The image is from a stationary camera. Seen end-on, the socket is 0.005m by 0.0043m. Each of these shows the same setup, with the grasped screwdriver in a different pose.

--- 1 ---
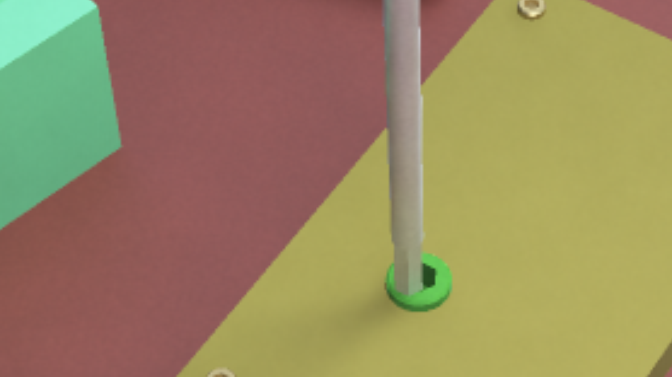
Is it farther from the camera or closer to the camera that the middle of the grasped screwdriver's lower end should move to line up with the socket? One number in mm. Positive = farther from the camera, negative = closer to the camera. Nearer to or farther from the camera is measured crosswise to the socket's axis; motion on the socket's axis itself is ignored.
1

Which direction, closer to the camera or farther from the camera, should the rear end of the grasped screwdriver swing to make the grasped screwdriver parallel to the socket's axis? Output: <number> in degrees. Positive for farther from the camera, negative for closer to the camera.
0

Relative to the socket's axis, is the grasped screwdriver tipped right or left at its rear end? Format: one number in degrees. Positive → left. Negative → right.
0

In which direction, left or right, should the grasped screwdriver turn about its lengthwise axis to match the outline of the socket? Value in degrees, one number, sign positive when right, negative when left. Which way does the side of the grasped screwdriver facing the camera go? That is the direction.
-4

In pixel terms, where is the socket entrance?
[418, 276]

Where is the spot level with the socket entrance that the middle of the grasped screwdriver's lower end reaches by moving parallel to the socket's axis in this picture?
[408, 285]

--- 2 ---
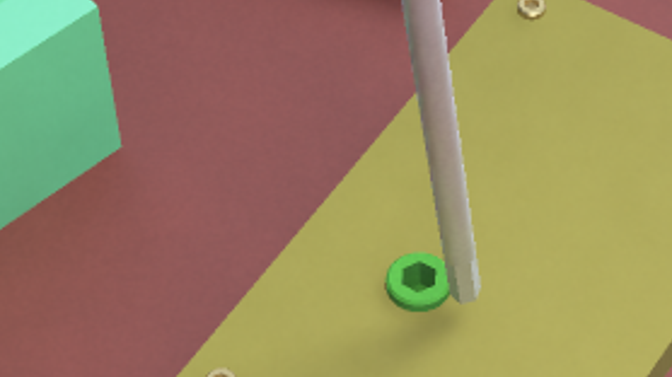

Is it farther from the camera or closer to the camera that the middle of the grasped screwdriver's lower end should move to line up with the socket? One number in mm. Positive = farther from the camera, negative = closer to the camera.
4

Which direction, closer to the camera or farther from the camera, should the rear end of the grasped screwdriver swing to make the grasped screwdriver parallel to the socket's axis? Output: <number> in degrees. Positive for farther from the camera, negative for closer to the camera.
7

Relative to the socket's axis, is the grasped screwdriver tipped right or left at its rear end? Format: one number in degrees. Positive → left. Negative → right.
4

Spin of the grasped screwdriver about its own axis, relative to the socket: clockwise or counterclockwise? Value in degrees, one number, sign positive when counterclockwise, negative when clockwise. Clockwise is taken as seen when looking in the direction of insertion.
-15

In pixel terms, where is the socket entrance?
[418, 276]

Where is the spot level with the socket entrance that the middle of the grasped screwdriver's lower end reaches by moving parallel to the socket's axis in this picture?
[465, 300]

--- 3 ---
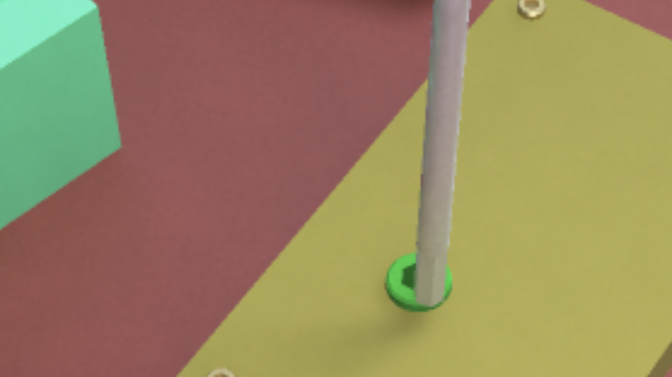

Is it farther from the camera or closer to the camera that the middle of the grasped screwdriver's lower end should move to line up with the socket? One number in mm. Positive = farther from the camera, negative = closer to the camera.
4

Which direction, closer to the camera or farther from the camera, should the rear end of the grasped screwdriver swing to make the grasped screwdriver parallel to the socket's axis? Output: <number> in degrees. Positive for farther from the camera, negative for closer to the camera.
-4

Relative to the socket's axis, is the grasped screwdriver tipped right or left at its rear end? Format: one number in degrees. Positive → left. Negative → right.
-3

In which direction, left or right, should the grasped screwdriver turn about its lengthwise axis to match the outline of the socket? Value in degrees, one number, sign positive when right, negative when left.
-11

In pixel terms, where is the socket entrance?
[418, 276]

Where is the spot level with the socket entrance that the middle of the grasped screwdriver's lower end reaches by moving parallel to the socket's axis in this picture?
[428, 303]

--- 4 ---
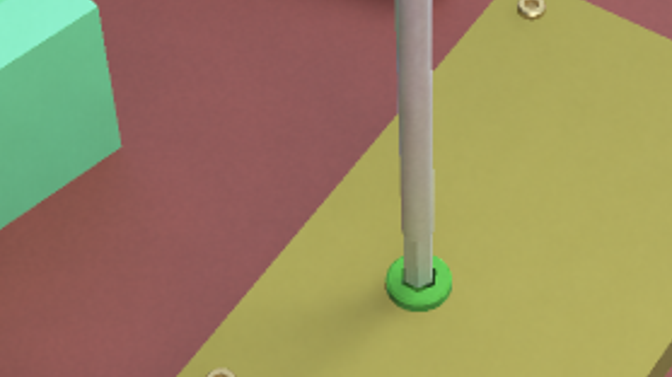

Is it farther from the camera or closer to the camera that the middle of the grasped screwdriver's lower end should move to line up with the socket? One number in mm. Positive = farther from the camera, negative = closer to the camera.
0

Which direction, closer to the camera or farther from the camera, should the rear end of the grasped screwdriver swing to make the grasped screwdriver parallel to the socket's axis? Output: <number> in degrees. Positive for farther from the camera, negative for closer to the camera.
0

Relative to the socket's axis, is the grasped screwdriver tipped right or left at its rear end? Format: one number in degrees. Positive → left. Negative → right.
0

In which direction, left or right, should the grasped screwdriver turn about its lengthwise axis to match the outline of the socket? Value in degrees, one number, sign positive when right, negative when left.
0

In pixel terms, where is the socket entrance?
[418, 276]

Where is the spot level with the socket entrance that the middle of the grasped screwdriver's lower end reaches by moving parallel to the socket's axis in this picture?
[418, 276]

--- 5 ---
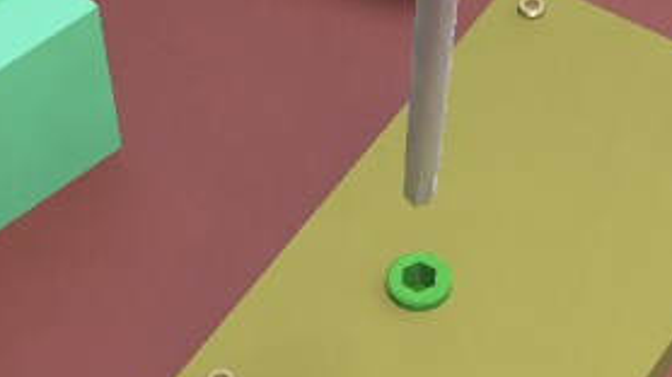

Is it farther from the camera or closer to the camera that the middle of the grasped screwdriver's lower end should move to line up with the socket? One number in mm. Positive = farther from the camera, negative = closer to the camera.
3

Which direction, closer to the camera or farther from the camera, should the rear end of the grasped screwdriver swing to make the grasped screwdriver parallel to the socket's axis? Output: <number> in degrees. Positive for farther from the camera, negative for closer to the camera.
19

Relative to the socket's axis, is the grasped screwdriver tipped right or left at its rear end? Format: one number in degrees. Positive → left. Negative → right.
-2

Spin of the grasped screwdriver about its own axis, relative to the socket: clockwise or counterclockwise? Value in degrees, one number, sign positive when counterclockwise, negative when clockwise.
-11

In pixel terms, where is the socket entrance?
[418, 276]

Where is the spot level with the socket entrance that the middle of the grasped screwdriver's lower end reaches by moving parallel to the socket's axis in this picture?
[421, 297]

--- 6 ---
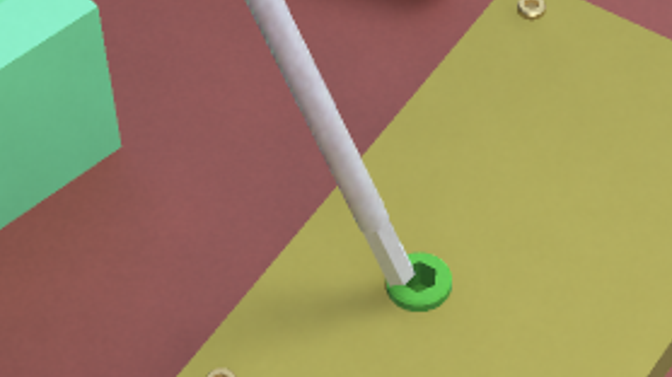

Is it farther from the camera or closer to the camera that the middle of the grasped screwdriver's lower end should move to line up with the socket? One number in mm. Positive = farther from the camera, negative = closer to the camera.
1

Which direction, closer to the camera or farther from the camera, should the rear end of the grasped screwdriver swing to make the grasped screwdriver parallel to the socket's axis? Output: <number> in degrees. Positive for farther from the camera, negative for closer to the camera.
-11

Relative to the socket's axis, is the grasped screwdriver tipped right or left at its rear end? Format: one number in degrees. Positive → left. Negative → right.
19

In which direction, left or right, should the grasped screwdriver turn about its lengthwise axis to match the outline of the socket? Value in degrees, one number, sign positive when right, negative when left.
-17

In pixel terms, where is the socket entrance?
[418, 276]

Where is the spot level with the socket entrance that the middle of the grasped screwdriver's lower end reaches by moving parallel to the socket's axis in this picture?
[401, 283]

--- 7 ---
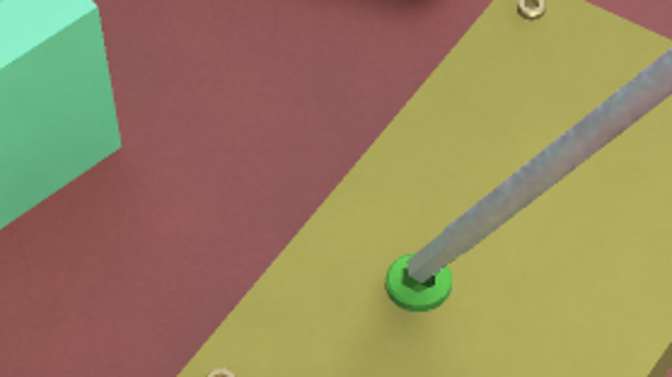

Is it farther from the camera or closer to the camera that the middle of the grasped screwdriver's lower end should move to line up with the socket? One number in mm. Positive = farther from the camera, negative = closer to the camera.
0

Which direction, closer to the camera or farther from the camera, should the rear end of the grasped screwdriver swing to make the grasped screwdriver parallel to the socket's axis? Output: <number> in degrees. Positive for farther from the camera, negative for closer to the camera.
12

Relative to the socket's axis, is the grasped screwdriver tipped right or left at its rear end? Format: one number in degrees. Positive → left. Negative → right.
-29

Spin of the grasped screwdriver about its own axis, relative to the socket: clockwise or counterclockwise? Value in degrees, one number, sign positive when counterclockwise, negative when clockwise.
16

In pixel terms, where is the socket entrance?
[418, 276]

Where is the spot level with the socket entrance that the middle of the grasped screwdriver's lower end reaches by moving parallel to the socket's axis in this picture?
[418, 276]

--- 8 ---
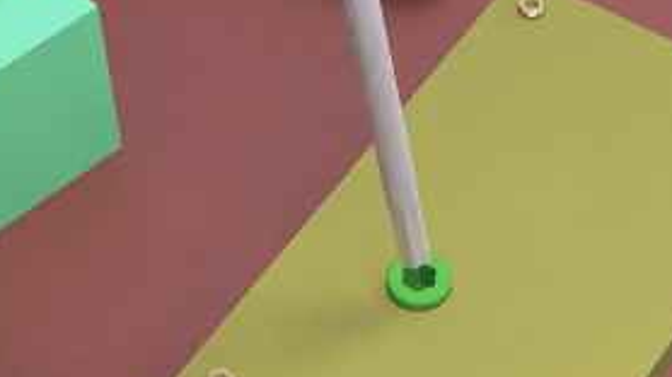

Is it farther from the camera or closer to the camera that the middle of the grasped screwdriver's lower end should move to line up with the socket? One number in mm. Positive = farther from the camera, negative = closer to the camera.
2

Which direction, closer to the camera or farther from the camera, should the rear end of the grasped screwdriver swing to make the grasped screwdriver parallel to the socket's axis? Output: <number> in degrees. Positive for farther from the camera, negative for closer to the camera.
-10

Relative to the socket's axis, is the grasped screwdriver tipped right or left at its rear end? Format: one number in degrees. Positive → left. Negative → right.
8

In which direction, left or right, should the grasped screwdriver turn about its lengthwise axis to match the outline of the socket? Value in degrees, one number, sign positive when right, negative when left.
-4

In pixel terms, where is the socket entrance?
[418, 276]

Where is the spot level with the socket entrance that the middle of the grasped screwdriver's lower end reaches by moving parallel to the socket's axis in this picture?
[415, 289]
